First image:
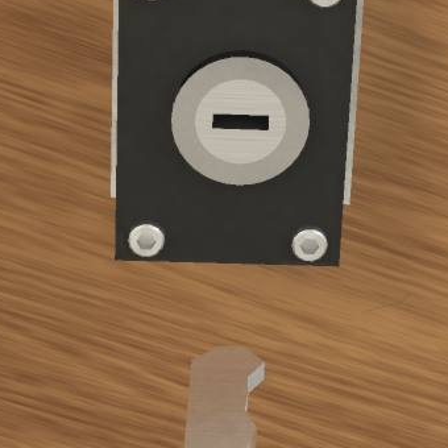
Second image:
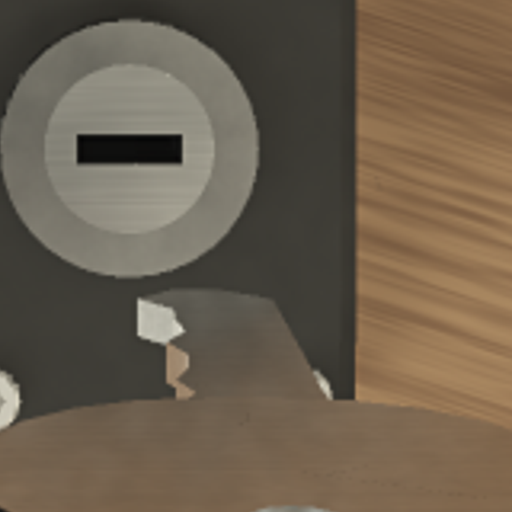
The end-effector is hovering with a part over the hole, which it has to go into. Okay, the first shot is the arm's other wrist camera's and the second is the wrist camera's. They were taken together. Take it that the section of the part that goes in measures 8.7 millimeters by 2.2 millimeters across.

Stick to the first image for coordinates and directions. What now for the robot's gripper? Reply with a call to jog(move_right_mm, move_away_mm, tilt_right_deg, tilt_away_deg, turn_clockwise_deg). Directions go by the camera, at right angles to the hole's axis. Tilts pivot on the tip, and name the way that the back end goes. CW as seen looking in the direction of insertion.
jog(0.0, 0.0, 0, 0, 0)
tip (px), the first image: (231, 354)
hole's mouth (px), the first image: (240, 121)
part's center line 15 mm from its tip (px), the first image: (228, 437)
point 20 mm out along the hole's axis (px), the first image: (238, 174)
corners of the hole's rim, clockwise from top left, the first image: (212, 113), (269, 115), (268, 130), (212, 128)
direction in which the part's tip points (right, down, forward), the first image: [-0.05, -0.28, 0.96]
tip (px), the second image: (194, 307)
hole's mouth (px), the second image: (129, 149)
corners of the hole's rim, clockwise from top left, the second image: (76, 134), (181, 134), (181, 163), (76, 164)
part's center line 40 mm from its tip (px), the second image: (267, 485)
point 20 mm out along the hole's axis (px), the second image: (144, 185)
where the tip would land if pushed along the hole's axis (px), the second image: (129, 148)
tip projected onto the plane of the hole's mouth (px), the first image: (240, 122)
